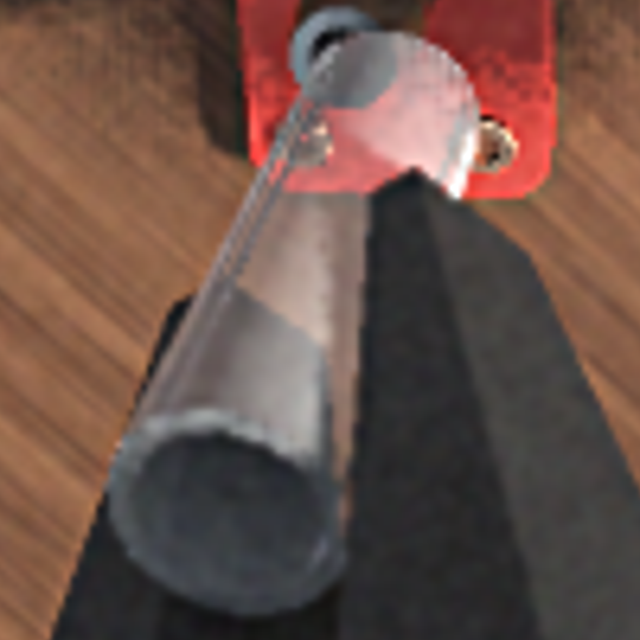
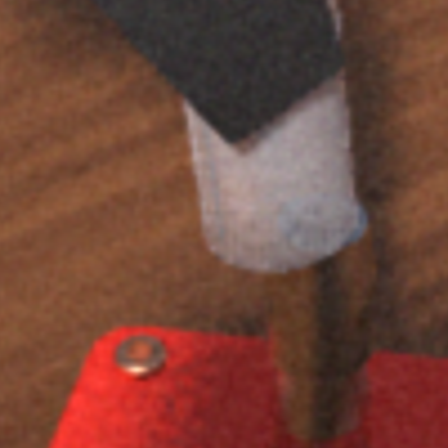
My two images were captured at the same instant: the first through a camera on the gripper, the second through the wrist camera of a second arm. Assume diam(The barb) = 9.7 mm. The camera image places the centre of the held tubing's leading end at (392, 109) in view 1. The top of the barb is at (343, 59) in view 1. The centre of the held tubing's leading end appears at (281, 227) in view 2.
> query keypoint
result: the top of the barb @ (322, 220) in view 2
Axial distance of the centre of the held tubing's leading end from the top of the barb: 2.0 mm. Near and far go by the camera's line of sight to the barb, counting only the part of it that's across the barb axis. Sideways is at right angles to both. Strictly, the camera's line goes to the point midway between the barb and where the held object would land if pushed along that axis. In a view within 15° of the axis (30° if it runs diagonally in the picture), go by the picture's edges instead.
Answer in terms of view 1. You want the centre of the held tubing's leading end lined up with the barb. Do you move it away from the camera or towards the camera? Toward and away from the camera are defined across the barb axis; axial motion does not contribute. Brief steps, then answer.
View 1: leading end at (392, 109), barb at (343, 59)
View 2: leading end at (281, 227), barb at (322, 220)
Let g be the gap along the axis, d the offset away from view 1's camera, and s the offset to the right in view 1
s ≈ 4.4 mm
In view 1 it looks 1.7 mm out along the axis: 0.42 g + 0.91 d - 0.04 s = 1.7
In view 2 it looks -0.5 mm out along the axis: 0.76 g + 0.36 d - 0.54 s = -0.5
Solving: g = 1.9 mm, d = 1.2 mm
=> towards

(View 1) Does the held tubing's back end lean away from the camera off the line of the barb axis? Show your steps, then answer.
If it were straight, the held tubing would be seen about 26° from end-on
It's seen about 33° from end-on
Its back end leans 33 - 26 = 7° away from the camera, so its leading end points towards the camera
=> yes

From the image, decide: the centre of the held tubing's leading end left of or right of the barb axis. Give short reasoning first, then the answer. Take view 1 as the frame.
Leading end at (392, 109), barb at (343, 59)
Gap along the axis ≈ 2.0 mm
Pushed straight on, it lands at (396, 97)
Its miss has a component of 63.6 px right
Scale that way ≈ 14.36 px/mm
Offset = 63.6 / 14.36 = 4.4 mm
=> right
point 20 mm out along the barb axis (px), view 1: (284, 190)
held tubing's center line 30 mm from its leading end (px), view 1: (276, 393)
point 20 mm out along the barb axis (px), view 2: (324, 26)
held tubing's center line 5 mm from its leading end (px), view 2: (275, 177)
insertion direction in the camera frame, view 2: [-0.09, 0.84, 0.53]
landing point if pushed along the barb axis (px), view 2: (281, 245)

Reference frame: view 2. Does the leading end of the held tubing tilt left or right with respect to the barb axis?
right

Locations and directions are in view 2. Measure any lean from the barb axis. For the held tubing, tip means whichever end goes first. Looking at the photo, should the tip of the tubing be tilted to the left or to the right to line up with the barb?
To the left.
